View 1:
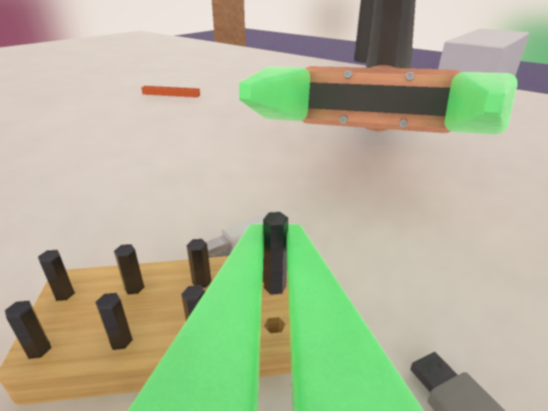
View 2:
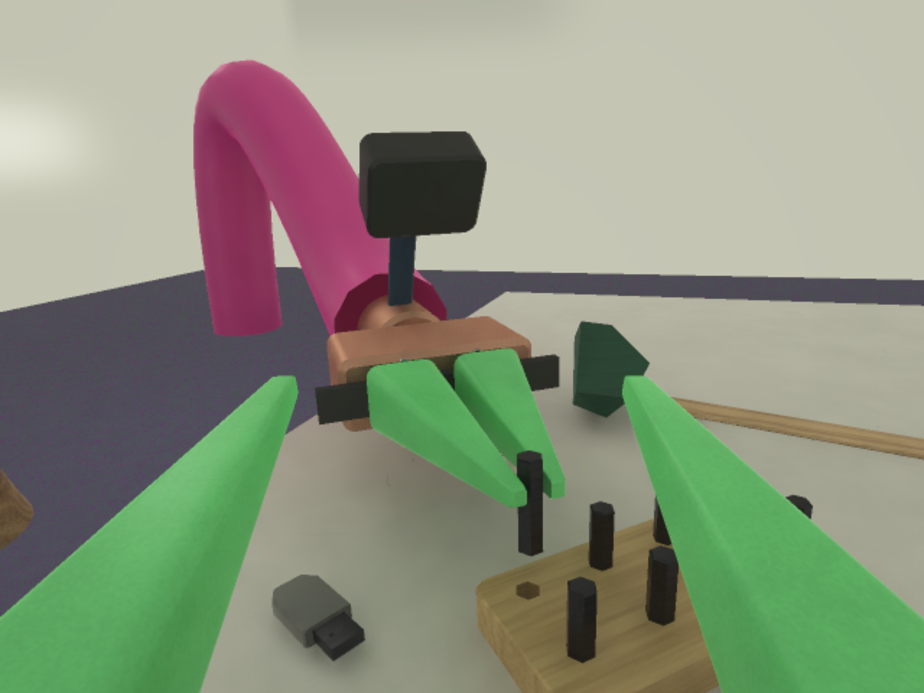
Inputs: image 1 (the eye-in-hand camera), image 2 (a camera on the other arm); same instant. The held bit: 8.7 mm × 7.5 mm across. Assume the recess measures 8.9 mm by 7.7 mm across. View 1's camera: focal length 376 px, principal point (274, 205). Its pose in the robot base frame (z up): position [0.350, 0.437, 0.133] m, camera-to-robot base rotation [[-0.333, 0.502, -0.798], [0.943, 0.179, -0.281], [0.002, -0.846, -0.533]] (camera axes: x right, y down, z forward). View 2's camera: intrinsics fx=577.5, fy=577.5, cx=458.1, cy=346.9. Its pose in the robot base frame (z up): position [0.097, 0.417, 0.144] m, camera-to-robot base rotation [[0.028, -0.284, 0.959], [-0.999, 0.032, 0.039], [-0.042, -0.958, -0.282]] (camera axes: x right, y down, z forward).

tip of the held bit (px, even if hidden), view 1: (275, 288)
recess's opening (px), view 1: (274, 325)
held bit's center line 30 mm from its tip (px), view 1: (275, 222)
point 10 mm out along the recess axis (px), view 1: (274, 307)
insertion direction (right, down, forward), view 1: [0.00, 0.85, 0.53]
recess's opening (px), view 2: (527, 590)
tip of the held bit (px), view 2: (530, 549)
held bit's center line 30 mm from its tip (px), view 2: (529, 462)
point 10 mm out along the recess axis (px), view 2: (527, 564)
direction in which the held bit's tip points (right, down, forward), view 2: [0.05, 0.96, 0.28]
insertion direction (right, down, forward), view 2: [0.04, 0.96, 0.28]
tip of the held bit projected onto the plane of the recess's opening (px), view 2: (531, 595)
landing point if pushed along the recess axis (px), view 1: (274, 319)
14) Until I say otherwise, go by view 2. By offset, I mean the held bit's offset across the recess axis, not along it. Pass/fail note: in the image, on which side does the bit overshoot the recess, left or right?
Right
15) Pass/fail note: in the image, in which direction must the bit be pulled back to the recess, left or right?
Left
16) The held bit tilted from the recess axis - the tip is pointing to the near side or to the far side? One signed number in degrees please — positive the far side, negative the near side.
0
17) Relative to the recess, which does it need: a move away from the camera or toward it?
away
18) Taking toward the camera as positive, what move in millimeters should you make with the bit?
-2.4 mm
